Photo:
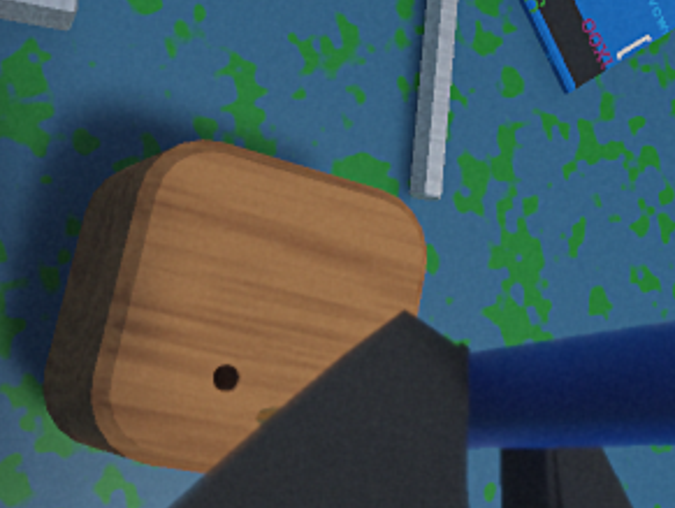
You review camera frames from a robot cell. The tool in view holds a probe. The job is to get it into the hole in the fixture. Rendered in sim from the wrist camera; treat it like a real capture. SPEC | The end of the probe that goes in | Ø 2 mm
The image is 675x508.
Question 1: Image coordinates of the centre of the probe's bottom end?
(256, 418)
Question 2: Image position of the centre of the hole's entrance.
(226, 377)
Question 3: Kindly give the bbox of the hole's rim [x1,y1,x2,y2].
[213, 364, 239, 391]
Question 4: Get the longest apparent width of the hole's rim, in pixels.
27
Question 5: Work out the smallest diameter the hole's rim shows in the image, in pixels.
25
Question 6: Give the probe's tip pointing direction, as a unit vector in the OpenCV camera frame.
[-0.50, 0.20, 0.84]
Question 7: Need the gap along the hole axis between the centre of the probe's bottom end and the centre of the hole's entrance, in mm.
25.3
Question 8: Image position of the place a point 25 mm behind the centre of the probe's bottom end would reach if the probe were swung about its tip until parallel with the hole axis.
(360, 435)
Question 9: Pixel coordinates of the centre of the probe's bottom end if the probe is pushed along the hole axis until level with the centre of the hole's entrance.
(182, 406)
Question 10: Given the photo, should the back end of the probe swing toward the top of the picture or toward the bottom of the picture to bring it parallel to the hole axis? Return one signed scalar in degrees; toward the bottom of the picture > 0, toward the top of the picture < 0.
5
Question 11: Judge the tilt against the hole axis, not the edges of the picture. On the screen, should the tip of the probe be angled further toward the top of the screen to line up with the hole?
Yes
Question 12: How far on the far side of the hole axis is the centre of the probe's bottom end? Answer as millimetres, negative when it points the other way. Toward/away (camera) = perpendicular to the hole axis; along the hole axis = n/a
-5.1
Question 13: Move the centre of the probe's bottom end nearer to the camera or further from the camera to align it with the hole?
further
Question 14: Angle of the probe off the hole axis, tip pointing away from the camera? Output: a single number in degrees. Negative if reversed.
3
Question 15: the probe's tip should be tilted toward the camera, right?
yes
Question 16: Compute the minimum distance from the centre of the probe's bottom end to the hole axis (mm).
6.6
